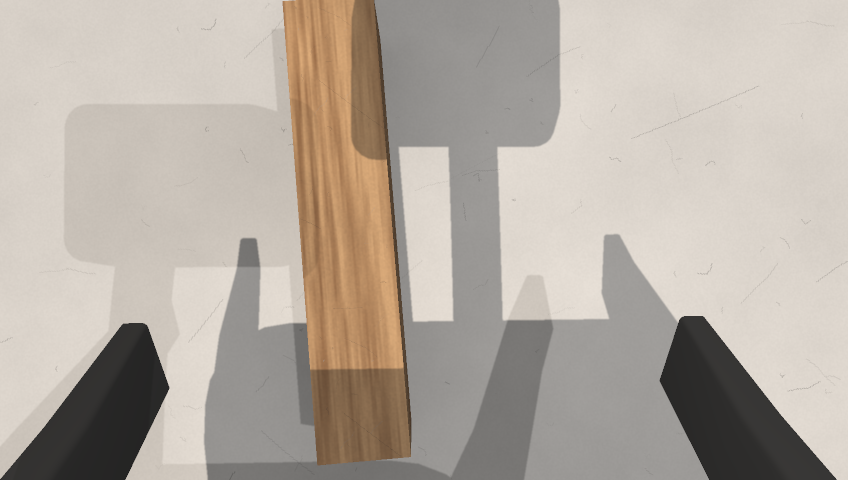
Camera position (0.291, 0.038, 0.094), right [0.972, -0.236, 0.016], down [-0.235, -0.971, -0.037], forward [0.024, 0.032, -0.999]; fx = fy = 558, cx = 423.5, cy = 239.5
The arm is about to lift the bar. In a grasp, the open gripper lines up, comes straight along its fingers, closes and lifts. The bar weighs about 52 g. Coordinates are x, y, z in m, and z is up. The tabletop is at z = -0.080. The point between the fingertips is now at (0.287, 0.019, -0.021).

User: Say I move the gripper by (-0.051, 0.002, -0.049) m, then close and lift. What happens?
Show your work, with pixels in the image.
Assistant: Open fingertips: (61, 363) and (423, 358)
Their height above the table: 0.010 m
Way in: clear.
The fingers overlap it by 0.030 m from their tips.
Width at the pads: 0.030 m
Once gripped, the pads press on it head-on.
Weight: about 52 g
Center of mass: (352, 229)
The pads can hold that.
Answer: It's held firmly, and lifts cleanly.

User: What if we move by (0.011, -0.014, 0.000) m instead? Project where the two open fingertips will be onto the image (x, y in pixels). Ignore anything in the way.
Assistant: (228, 414) and (738, 406)

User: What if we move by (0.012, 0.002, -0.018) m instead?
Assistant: (241, 323) and (679, 317)
